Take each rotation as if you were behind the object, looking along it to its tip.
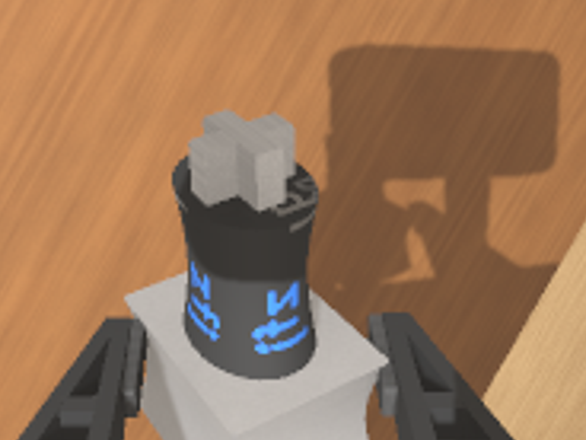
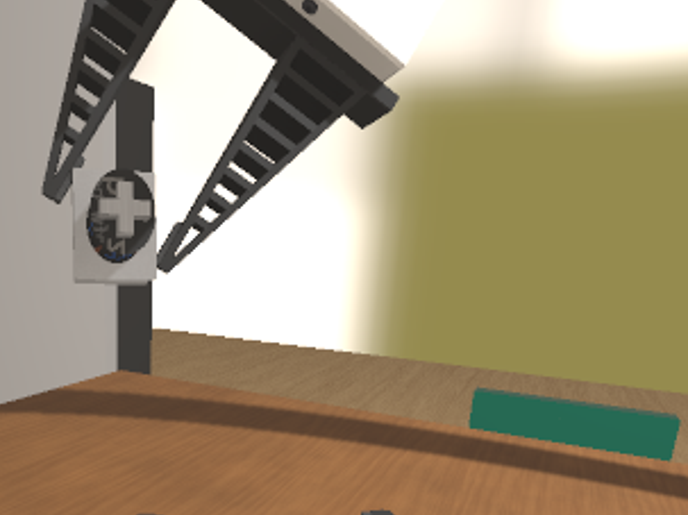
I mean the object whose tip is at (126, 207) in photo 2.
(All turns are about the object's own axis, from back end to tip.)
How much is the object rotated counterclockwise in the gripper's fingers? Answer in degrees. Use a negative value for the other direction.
-31

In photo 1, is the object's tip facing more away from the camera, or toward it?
toward

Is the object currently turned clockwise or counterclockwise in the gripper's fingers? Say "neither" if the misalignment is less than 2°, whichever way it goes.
clockwise
